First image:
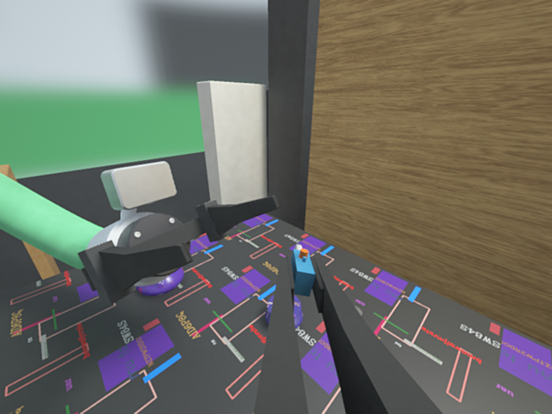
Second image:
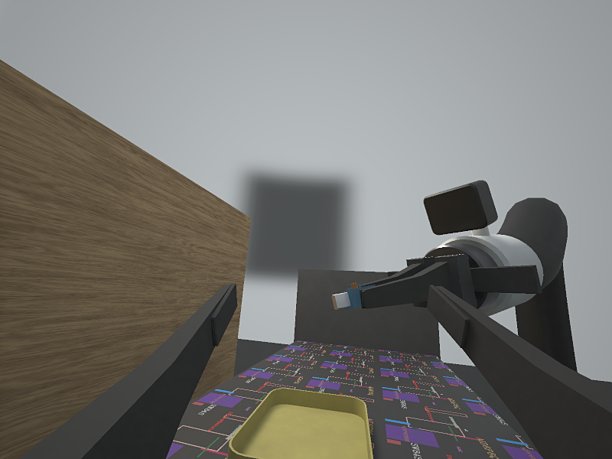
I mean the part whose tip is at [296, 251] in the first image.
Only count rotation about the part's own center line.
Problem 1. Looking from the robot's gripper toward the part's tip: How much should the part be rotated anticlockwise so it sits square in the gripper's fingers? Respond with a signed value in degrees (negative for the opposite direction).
10.9
